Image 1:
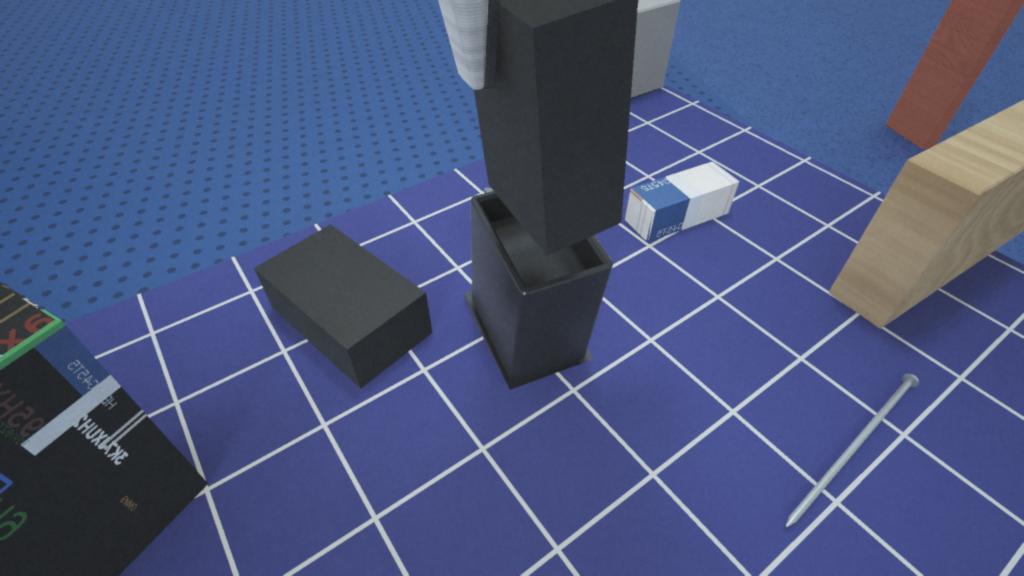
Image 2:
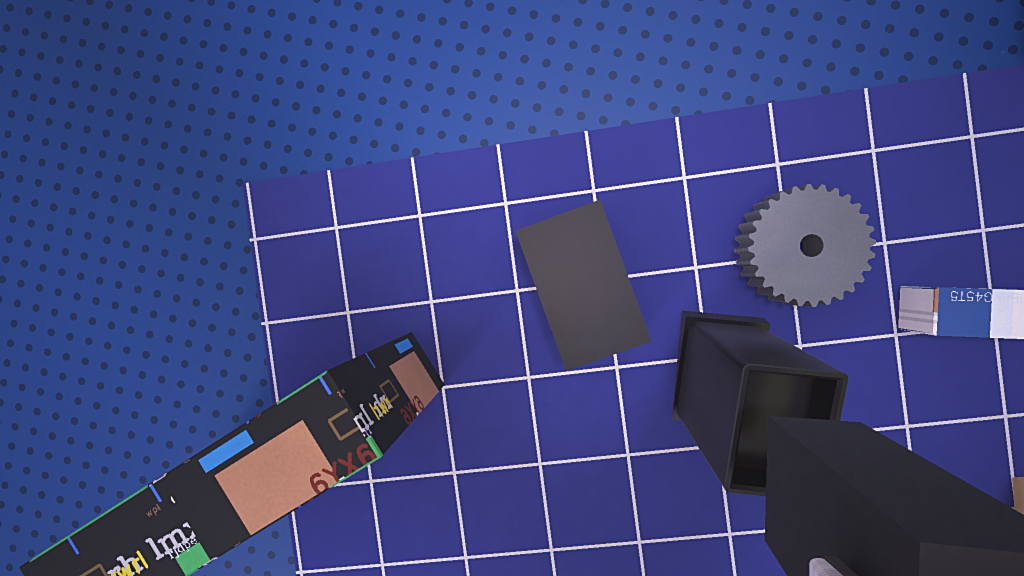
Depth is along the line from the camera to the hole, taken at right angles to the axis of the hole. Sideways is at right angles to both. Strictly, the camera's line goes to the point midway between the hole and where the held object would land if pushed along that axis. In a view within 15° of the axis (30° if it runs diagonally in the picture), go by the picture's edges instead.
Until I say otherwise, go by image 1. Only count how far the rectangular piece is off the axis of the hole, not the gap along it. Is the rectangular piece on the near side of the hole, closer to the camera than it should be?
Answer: Yes
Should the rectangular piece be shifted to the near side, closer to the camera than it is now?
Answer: No
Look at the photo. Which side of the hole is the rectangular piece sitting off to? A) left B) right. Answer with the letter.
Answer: B
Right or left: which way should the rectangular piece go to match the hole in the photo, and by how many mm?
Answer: Left, 2 mm
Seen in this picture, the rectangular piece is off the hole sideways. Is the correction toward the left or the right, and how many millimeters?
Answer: Toward the left, 2 mm
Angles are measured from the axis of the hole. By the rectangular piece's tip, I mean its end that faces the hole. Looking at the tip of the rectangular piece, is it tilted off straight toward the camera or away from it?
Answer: Toward
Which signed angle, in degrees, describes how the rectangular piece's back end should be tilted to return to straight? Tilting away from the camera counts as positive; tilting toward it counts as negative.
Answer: -3°
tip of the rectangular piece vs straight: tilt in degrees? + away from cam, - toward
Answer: -3°
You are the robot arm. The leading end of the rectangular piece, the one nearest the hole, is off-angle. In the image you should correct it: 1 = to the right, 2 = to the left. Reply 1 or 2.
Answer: 2
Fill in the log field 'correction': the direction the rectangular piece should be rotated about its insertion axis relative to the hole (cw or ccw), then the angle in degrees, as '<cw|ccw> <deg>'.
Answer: cw 4
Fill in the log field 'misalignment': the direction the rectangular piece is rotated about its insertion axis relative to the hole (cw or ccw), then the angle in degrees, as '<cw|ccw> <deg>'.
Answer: ccw 4
